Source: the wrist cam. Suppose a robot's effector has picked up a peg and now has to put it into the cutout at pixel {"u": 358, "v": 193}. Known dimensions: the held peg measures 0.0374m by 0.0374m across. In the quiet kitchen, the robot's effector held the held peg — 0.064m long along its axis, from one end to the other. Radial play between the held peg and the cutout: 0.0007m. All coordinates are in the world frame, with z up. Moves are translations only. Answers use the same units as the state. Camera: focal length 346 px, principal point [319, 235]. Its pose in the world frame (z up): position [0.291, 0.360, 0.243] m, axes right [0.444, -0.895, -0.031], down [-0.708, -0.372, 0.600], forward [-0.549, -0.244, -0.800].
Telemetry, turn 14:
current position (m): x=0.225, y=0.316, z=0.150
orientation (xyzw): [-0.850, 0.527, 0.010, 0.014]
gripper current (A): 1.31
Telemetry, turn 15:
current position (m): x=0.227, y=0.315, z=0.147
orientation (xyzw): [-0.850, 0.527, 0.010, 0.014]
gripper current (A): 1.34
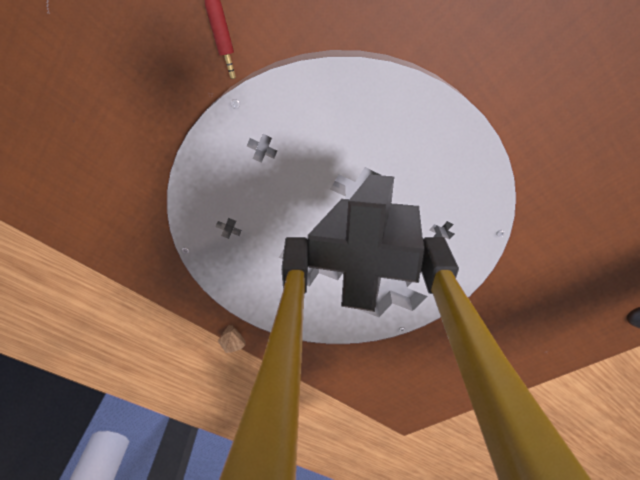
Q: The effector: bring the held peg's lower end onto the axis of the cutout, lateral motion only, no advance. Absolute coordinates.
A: x=0.200, y=0.306, z=0.147
